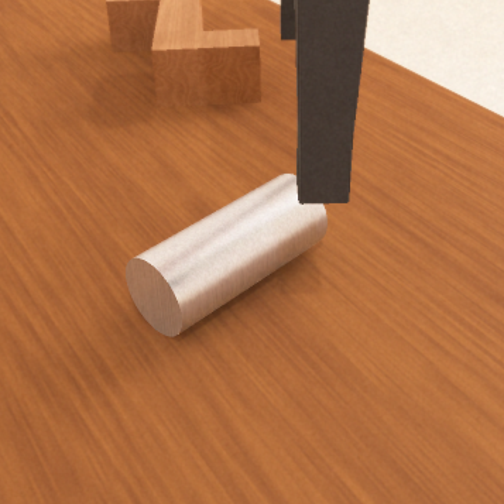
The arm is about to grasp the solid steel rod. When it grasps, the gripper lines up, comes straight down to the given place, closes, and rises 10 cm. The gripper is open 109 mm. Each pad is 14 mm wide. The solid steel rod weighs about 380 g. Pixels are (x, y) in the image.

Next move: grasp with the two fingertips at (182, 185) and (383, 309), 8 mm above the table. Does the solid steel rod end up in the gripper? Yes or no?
Yes
